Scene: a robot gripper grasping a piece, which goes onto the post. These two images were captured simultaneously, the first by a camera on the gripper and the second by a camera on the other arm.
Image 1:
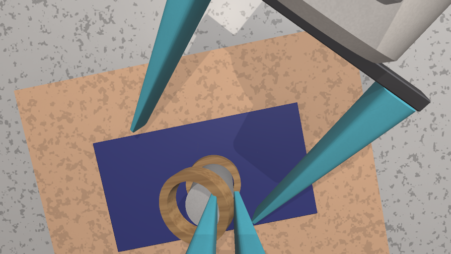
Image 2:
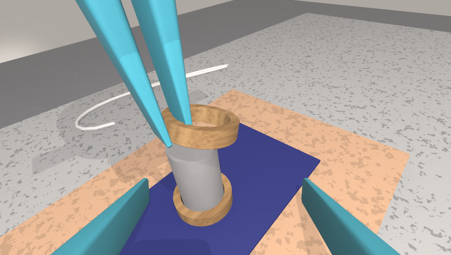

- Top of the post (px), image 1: (210, 204)
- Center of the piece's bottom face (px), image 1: (200, 201)
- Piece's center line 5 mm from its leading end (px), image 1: (195, 206)
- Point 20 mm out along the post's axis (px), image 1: (207, 220)
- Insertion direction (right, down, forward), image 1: [0.00, -0.07, 1.00]
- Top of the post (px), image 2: (190, 143)
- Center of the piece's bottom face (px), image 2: (199, 132)
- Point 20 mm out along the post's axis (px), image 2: (181, 109)
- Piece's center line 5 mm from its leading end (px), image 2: (201, 122)
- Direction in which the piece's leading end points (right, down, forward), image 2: [-0.14, 0.92, 0.36]
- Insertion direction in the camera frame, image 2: [0.09, 0.78, 0.62]
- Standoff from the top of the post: 7.2 mm
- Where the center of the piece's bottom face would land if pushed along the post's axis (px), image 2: (202, 143)
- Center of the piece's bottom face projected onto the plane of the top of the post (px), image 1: (201, 197)
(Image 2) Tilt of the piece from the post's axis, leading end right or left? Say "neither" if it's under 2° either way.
Left
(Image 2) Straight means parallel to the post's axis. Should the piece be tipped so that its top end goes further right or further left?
left
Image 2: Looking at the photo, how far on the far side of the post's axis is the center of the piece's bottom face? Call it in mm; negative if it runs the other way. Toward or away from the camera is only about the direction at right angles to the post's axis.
-2.0
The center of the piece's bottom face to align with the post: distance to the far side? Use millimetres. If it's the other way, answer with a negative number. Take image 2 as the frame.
2.0
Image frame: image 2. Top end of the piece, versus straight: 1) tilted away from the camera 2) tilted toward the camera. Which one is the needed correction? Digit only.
2
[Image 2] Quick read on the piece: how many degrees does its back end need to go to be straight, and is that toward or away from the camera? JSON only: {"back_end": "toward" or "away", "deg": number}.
{"back_end": "toward", "deg": 13.8}
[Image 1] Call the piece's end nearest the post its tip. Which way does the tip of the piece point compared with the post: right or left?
Right
